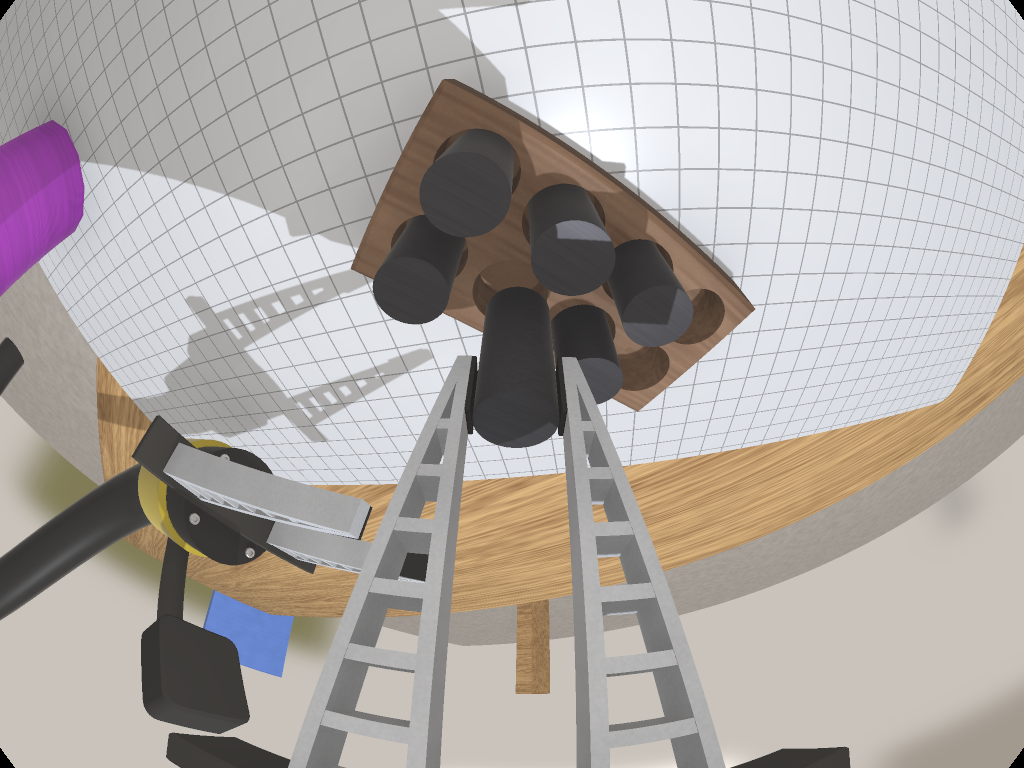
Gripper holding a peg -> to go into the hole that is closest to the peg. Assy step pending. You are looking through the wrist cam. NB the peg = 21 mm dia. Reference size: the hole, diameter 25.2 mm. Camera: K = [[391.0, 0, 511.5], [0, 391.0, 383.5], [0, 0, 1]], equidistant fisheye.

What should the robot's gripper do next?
Move the peg 2.7 mm left and 4.1 mm towards the camera. Then push it straight in.
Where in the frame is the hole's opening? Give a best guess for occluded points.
x=510, y=293
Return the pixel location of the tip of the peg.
x=517, y=314
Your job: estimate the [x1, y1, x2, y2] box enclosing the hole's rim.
[472, 260, 547, 324]
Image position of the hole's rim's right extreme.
x=547, y=295
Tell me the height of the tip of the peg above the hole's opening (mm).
5.9 mm
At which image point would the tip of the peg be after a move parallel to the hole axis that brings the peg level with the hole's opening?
x=517, y=304
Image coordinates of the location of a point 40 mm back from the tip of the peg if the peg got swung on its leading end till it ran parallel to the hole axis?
x=516, y=404
